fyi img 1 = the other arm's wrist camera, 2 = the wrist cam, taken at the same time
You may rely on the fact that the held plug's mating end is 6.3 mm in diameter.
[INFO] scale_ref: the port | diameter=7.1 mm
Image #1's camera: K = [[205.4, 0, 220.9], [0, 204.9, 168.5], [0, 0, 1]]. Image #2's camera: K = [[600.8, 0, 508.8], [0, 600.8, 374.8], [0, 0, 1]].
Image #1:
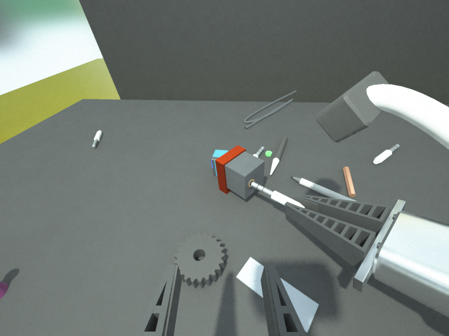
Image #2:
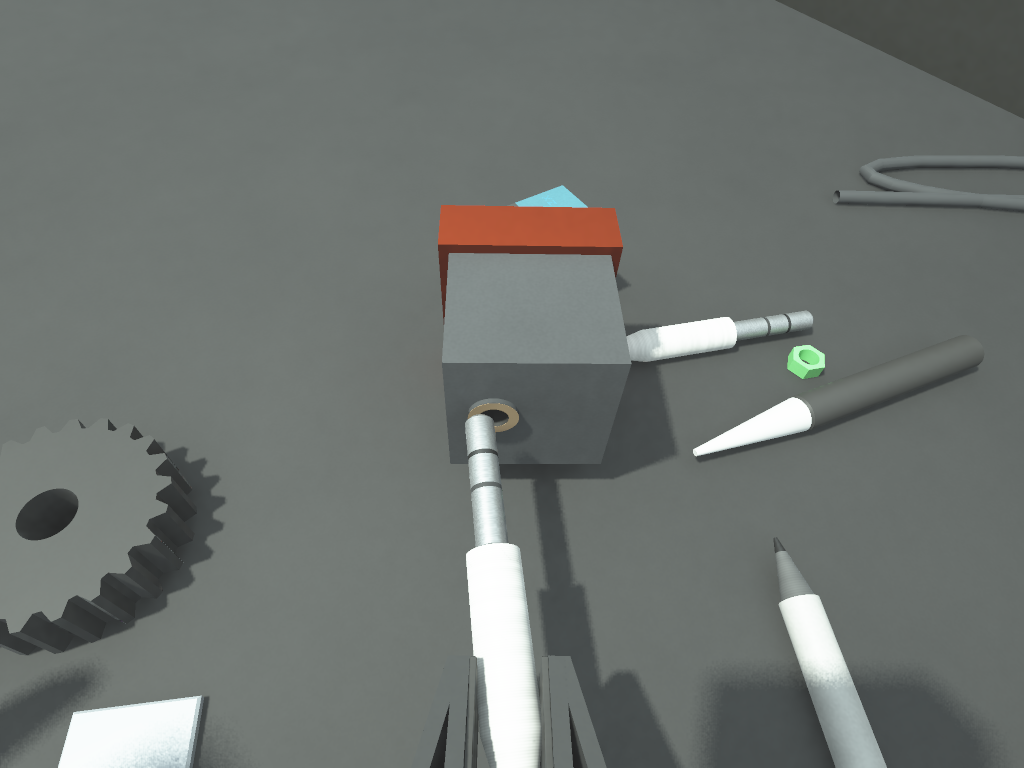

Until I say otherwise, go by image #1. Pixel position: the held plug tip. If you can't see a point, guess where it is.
(251, 183)
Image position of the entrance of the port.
(251, 183)
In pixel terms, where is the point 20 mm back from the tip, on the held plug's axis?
(265, 190)
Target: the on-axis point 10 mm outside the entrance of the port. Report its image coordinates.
(257, 186)
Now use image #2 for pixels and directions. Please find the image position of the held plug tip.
(479, 419)
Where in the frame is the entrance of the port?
(493, 418)
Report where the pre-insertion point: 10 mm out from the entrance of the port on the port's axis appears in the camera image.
(493, 456)
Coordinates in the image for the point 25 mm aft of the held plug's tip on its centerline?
(490, 528)
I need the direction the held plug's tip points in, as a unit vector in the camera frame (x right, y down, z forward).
[-0.12, -0.81, 0.57]
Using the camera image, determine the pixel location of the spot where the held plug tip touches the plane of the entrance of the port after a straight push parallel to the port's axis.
(479, 408)
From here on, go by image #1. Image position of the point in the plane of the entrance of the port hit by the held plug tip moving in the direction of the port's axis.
(249, 182)
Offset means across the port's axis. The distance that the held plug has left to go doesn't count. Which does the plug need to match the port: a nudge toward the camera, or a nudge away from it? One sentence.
It needs a nudge away from the camera.
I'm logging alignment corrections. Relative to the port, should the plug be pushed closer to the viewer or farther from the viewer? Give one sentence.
It should be pushed farther from the viewer.
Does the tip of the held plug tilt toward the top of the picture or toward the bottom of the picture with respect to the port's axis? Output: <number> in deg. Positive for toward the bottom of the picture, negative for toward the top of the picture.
+3
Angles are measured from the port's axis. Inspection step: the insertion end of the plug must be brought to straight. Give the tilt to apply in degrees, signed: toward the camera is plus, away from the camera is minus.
-6°
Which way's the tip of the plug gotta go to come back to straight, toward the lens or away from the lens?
Away
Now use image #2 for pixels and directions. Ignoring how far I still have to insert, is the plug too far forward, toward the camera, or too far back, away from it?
It's too far forward.
